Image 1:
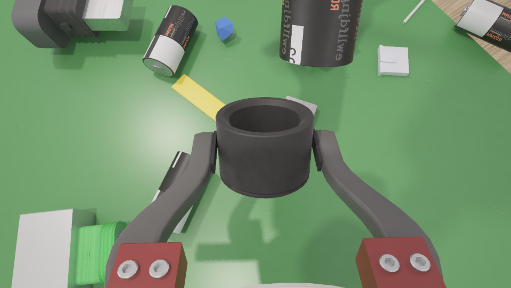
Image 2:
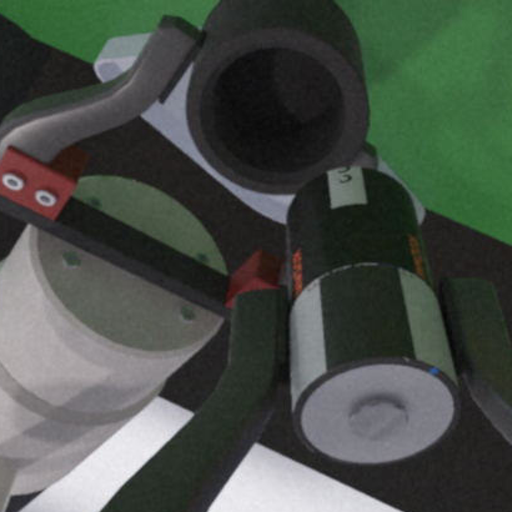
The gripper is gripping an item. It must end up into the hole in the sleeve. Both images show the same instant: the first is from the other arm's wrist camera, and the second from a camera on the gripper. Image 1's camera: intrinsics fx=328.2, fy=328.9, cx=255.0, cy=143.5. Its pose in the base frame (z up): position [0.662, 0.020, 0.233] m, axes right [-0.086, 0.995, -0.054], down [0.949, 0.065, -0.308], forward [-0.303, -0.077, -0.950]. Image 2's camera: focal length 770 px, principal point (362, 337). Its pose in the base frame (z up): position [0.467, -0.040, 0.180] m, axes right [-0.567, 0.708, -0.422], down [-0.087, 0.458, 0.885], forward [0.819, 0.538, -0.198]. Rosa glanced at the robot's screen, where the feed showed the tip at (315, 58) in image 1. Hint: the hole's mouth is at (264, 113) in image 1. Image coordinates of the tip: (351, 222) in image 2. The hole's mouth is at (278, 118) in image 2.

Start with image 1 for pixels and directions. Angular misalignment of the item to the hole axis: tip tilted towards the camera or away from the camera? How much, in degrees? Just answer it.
0°

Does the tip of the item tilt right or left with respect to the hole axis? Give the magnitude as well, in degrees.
Left, 2°

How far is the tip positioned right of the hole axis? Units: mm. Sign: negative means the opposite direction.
18.0

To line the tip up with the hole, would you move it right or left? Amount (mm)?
Left, 18.0 mm
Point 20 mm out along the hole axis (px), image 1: (264, 62)
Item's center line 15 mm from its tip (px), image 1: (320, 13)
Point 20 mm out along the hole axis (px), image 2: (277, 169)
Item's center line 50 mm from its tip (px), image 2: (378, 417)
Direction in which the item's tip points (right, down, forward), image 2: [-0.09, -0.70, 0.71]
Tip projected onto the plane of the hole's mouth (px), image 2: (345, 165)
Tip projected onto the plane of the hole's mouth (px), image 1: (311, 113)
